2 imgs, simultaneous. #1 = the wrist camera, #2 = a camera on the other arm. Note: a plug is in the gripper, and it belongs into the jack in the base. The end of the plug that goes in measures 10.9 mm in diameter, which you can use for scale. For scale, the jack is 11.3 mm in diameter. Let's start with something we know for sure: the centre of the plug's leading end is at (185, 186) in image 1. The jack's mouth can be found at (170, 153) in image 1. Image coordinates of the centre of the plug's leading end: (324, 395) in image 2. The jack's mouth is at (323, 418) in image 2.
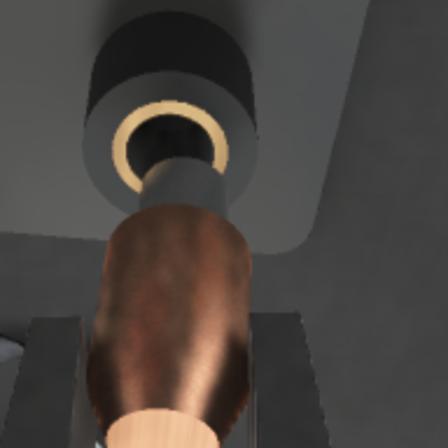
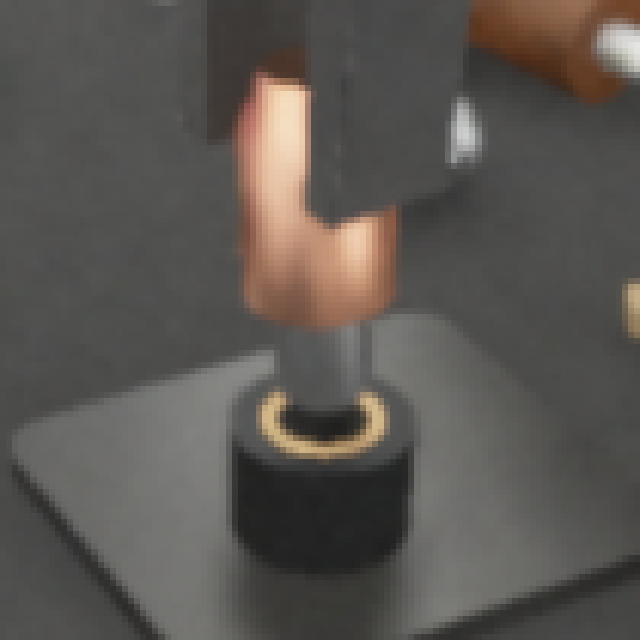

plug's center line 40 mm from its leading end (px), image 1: (162, 443)
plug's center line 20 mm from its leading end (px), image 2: (318, 241)
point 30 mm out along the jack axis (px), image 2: (330, 189)
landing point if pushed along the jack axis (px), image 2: (323, 430)
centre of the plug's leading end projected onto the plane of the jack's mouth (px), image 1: (185, 163)

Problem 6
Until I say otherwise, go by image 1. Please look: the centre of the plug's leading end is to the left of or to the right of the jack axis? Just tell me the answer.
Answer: right

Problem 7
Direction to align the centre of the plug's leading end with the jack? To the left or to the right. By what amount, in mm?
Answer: left, 2.0 mm

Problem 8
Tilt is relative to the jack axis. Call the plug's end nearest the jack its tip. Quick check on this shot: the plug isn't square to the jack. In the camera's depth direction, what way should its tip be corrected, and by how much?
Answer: Away from the camera, 2°

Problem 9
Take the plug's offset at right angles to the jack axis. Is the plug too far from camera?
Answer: Yes

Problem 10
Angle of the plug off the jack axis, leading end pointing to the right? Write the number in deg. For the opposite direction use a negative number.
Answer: +3

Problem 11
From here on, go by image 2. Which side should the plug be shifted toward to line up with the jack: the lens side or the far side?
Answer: the far side

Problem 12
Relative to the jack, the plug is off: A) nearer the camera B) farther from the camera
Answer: A
